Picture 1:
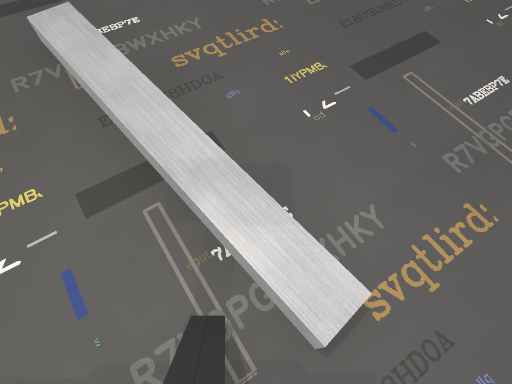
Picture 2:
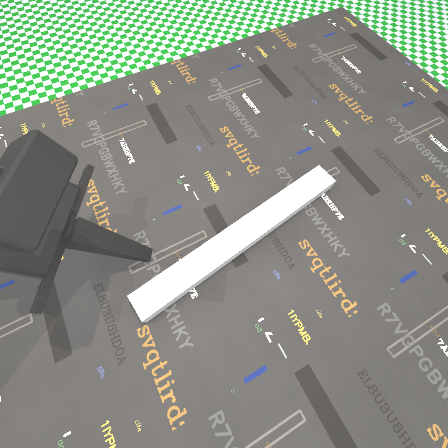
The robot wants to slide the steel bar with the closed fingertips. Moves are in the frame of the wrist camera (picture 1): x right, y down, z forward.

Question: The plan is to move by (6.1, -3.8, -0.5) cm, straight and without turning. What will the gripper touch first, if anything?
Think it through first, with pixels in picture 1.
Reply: Path of the gripper's tip: (208, 322) to (366, 228)
Height above the table: 0.6 cm to 3.1 cm
After 2.4 cm, a finger hits the steel bar at (275, 291).
Answer: The steel bar

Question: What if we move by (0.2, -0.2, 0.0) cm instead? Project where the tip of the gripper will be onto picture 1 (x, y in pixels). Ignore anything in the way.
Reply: (212, 318)
